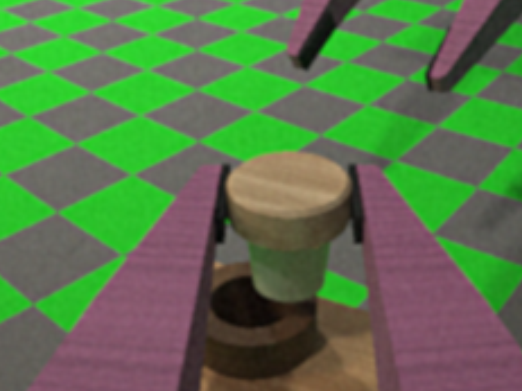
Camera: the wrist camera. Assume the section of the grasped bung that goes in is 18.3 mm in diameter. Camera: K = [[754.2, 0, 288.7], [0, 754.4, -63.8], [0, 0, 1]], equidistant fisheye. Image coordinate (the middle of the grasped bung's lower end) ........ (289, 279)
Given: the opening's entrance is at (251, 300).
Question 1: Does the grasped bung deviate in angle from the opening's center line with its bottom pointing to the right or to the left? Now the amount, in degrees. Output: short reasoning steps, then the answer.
Bottom at (289, 279)
20 mm back along its center line: (289, 206)
If it were straight, that would be at (289, 206)
The difference has a component of 0.1 px to the left
At about 4.79 px/mm, that's 0.1 / 4.79 = 0.0 mm
Its rear end leans asin(0.0 / 20) = 0° that way
Final answer: 0°
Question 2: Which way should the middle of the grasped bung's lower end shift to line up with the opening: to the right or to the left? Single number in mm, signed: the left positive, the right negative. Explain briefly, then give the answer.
Bottom at (289, 279), opening at (251, 300)
Gap along the axis ≈ 6.9 mm
Pushed straight in, it lands at (289, 301)
Its miss has a component of 38.1 px to the right
Scale that way ≈ 4.43 px/mm
Offset = 38.1 / 4.43 = 8.6 mm
Final answer: +8.6
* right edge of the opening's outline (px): (293, 300)
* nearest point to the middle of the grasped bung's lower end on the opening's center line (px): (250, 278)
